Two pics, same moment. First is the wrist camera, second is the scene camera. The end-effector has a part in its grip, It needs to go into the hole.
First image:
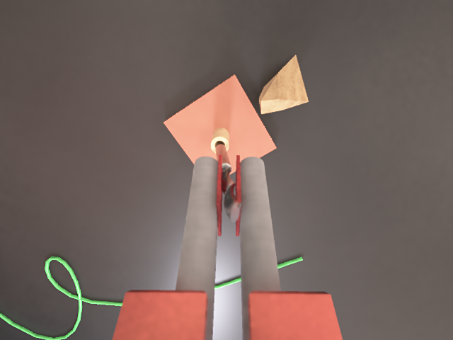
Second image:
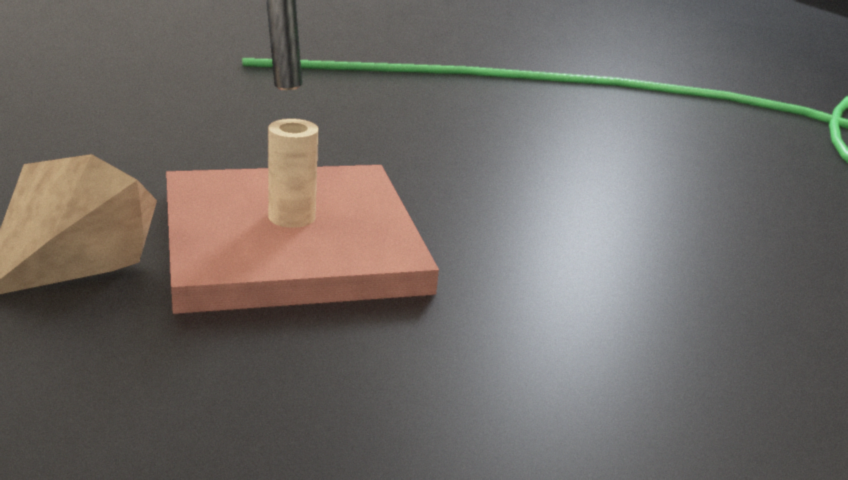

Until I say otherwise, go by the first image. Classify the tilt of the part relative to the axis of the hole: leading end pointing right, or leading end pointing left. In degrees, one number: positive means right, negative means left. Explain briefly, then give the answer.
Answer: Leading end at [220, 149]
50 mm back along its center line: [229, 188]
If it were straight, that would be at [216, 188]
The difference has a component of 12.7 px right
At about 2.43 px/mm, that's 12.7 / 2.43 = 5.2 mm
Its back end leans asin(5.2 / 50) = 6° that way, so its leading end points left
So: -6
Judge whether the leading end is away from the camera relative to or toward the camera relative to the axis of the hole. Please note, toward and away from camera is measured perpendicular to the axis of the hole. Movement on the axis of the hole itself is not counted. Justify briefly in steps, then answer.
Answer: The first image: leading end at [220, 149], hole at [219, 145]
The second image: leading end at [288, 86], hole at [293, 127]
Let g be the gap along the axis, d the offset away from the first image's camera, and s the offset to the right in the first image
s ≈ 0.7 mm
In the first image it looks 2.0 mm out along the axis: 0.31 g + 0.95 d - 0.01 s = 2.0
In the second image it looks 9.4 mm out along the axis: 0.93 g + 0.31 d + 0.19 s = 9.4
Solving: g = 10.4 mm, d = -1.3 mm
So: Toward
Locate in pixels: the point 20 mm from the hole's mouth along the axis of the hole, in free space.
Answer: [218, 156]
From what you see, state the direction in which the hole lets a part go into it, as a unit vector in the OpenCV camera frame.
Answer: [0.01, -0.41, 0.91]
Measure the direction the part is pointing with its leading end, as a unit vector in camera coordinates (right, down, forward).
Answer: [-0.10, -0.41, 0.91]
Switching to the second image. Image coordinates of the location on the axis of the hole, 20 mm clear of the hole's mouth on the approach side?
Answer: [294, 45]
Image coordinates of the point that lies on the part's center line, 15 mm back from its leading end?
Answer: [283, 21]
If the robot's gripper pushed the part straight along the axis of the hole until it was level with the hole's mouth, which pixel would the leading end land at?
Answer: [288, 128]
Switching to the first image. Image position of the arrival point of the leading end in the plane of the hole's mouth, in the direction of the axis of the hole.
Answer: [221, 143]
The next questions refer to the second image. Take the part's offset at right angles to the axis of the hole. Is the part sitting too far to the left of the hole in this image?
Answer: Yes
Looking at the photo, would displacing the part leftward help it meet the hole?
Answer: No
